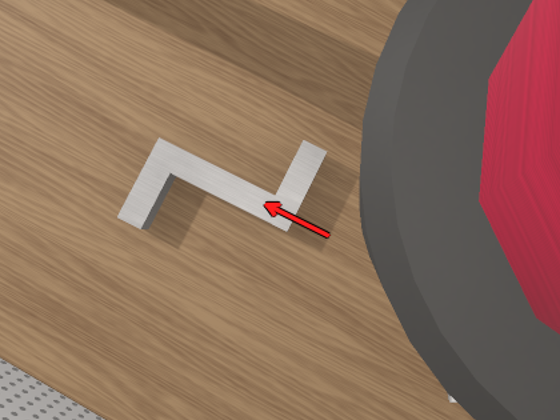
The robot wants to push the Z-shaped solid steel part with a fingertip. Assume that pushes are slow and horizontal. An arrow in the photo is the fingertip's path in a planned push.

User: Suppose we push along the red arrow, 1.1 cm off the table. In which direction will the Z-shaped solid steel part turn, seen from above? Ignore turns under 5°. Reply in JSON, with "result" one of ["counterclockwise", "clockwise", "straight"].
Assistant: {"result": "straight"}
